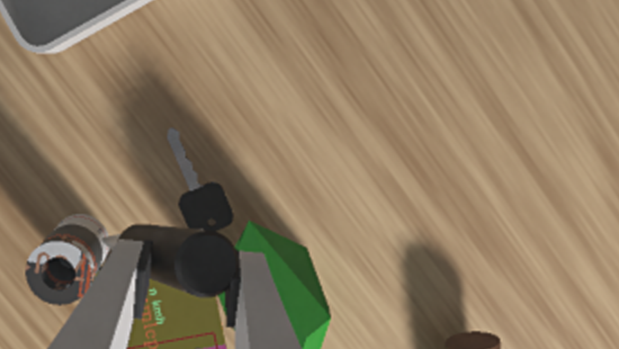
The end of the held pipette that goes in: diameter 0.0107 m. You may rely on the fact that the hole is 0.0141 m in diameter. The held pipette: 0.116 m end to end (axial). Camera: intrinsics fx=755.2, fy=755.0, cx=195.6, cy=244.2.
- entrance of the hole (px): (58, 273)
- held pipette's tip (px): (104, 239)
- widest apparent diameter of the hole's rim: 35 px
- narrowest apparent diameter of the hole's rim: 33 px
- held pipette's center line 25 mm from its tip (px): (119, 243)
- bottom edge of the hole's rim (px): (59, 290)
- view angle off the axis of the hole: 19 deg
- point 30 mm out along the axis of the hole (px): (42, 296)
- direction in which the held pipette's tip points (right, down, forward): [-0.31, -0.05, 0.95]
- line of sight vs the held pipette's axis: 11 deg
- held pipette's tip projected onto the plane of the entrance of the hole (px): (114, 223)
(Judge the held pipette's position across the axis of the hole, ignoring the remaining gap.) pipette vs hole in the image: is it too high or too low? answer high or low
high
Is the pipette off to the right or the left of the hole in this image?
The right
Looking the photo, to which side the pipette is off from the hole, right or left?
Right
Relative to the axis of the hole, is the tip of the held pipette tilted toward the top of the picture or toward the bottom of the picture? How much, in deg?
10 deg down
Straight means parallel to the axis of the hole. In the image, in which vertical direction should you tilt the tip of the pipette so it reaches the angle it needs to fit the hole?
Up
